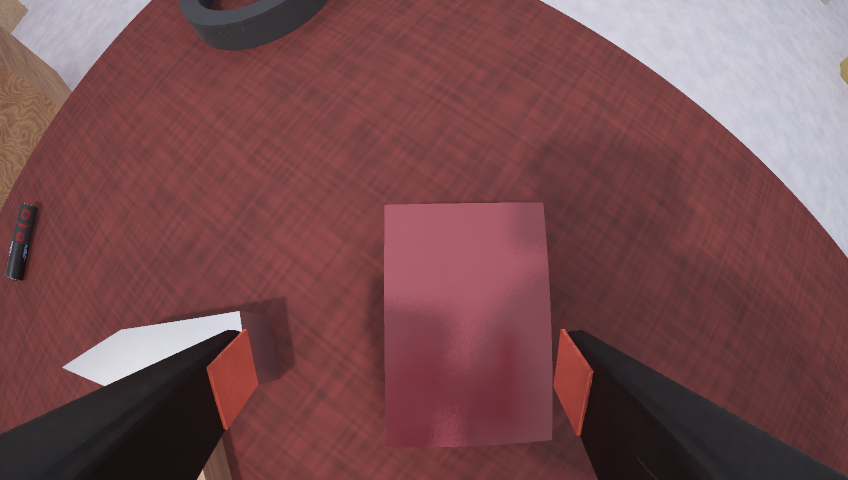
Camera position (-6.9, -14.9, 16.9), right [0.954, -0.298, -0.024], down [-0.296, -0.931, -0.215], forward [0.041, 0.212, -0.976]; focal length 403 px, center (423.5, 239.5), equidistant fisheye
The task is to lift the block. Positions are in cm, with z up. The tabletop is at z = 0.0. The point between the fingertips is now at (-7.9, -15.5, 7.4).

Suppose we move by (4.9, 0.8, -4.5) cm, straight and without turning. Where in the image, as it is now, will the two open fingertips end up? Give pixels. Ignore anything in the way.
(430, 288) and (628, 282)

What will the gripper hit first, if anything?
The block

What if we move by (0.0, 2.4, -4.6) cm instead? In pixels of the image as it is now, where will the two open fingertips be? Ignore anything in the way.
(290, 286) and (497, 285)

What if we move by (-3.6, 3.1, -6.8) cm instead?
(232, 298) and (399, 301)

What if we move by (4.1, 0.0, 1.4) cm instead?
(402, 311) and (717, 296)

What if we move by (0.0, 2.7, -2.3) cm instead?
(263, 270) and (506, 268)

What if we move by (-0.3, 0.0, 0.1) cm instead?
(242, 361) and (547, 365)

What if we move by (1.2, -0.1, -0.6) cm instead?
(302, 348) and (589, 344)

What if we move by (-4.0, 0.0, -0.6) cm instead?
(153, 382) and (400, 406)
